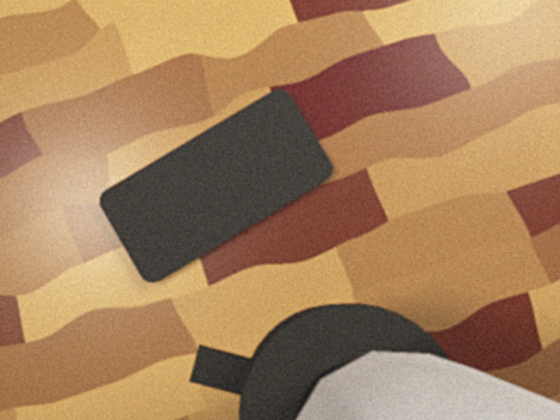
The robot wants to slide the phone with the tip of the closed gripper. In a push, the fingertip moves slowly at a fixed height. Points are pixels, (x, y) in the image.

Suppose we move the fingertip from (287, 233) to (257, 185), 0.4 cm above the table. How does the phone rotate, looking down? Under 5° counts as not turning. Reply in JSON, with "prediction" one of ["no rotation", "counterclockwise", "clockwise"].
{"prediction": "counterclockwise"}
